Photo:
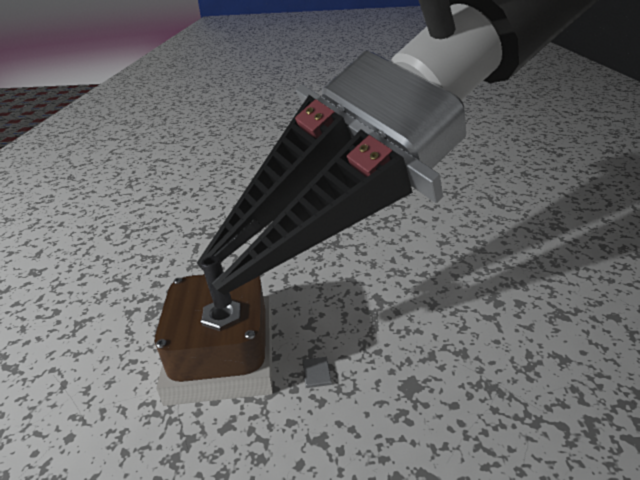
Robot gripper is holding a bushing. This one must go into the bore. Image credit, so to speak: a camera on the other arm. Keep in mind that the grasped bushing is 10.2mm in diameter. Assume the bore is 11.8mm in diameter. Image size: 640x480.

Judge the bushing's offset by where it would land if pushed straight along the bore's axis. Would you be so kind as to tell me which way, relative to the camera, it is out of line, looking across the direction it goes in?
Toward the camera

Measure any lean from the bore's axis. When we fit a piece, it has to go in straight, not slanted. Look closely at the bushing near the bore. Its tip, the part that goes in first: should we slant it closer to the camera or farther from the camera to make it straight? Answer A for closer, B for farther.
B

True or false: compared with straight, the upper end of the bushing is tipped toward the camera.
False

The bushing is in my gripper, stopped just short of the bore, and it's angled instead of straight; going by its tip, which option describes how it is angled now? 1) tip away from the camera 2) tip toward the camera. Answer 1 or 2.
2

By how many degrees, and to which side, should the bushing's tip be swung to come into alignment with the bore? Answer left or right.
4 degrees, left

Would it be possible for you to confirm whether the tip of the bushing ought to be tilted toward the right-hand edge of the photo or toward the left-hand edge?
It ought to be tilted toward the left-hand edge.

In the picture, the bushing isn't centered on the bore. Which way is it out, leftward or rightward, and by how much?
Rightward, 2.3 mm

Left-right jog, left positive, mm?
2.3 mm

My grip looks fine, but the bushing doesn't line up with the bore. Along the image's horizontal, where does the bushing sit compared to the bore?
To the right of it.
